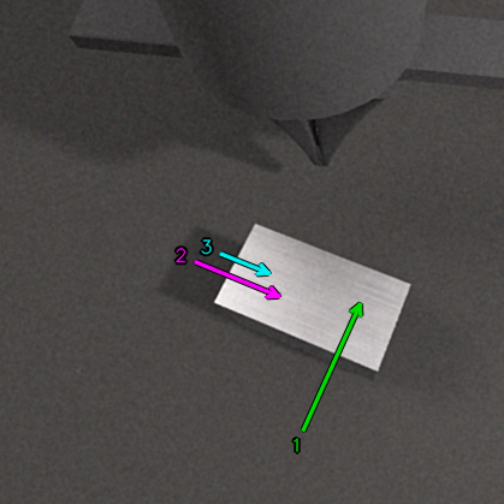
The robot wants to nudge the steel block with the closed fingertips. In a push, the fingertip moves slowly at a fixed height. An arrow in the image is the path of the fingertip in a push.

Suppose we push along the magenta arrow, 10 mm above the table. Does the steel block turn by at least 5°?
No
